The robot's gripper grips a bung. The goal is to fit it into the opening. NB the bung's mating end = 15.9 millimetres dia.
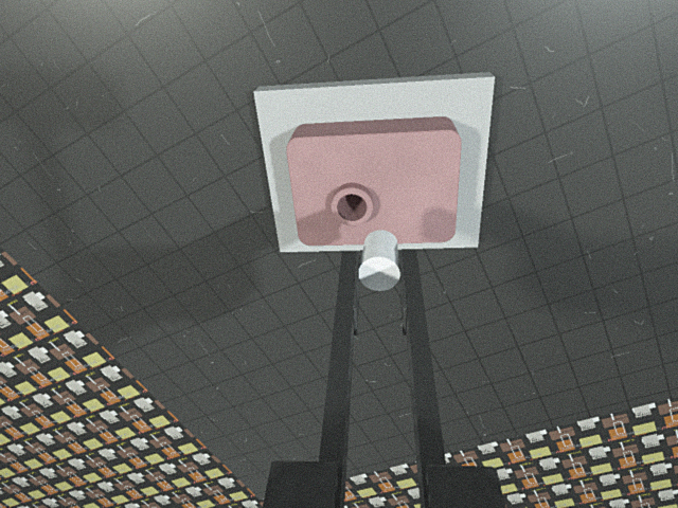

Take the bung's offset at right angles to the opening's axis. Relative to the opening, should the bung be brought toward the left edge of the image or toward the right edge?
It should be brought toward the left edge.

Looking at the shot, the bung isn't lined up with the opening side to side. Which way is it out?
Right

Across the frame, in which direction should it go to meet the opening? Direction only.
left

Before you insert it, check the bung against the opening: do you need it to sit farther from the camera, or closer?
Farther

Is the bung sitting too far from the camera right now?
No
